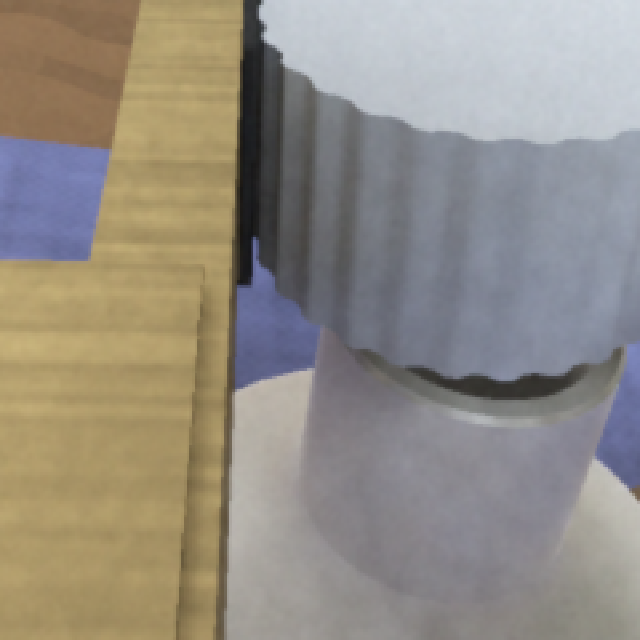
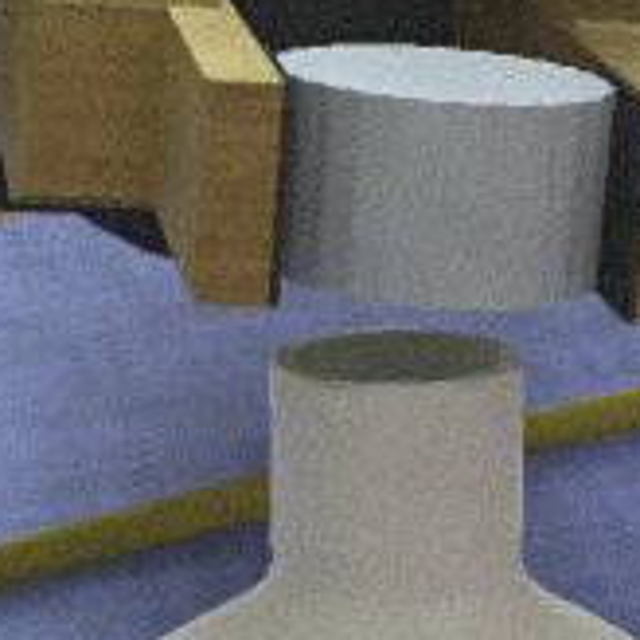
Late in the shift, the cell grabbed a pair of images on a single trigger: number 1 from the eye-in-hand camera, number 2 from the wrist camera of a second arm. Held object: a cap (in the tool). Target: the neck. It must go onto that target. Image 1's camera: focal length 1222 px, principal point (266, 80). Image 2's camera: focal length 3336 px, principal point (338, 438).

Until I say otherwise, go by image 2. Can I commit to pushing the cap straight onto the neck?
No. Swing the cap's tail end 5 degrees left, pivoting on its leading end. Move the cap 2.2 mm left and 0.6 mm towards the camera. Then push it straight on.

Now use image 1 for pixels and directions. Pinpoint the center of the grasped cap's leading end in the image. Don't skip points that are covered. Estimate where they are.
(460, 228)

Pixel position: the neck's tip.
(477, 308)

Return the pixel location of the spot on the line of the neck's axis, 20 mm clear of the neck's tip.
(551, 26)

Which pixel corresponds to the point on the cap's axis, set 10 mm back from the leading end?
(479, 83)

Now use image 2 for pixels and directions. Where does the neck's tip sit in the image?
(396, 356)

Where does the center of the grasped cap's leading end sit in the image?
(426, 270)

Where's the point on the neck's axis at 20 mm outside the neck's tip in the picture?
(395, 83)

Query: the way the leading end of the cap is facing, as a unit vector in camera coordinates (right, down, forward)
[-0.08, 0.96, 0.26]

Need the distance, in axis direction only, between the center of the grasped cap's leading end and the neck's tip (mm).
6.3 mm

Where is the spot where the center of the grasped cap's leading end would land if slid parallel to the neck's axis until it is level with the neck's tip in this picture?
(426, 353)

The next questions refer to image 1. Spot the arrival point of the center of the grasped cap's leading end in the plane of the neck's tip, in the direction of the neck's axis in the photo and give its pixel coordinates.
(441, 308)

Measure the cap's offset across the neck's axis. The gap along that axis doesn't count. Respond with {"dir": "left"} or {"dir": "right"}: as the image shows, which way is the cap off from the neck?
{"dir": "left"}

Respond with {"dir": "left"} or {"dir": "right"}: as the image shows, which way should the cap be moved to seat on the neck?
{"dir": "right"}

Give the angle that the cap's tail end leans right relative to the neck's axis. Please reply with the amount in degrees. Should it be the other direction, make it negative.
-5

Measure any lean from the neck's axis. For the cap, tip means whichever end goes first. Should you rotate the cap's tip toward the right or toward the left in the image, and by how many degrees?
Toward the left, 5°
